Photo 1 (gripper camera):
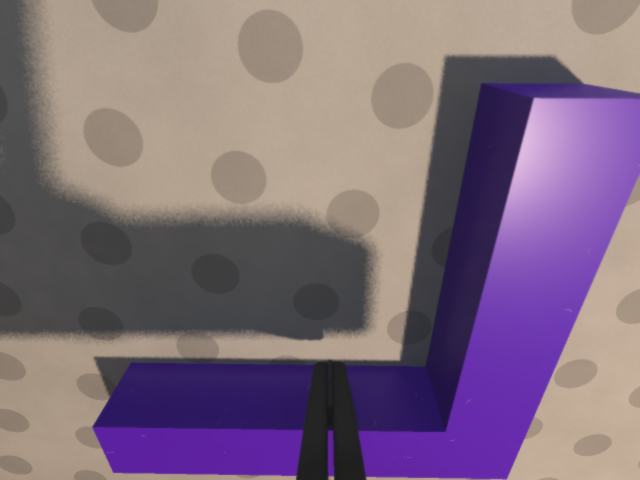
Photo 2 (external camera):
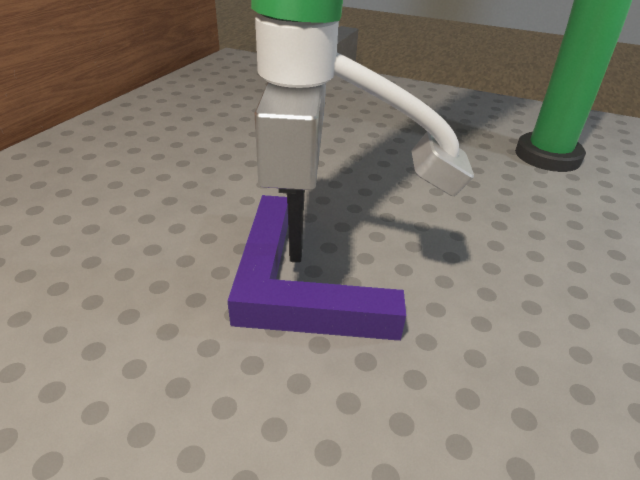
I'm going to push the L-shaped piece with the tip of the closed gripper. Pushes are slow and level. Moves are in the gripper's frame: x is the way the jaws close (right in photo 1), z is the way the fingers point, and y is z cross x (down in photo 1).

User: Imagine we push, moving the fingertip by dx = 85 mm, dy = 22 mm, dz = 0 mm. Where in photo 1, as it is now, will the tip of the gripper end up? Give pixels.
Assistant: (544, 407)

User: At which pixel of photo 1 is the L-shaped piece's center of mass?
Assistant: (380, 368)

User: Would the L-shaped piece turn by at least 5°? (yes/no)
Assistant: no
